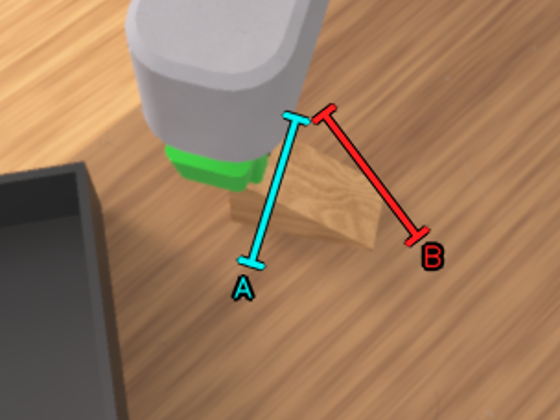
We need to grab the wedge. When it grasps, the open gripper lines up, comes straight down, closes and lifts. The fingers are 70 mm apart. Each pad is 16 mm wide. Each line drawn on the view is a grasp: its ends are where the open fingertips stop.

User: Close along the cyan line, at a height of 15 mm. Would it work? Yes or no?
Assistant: Yes
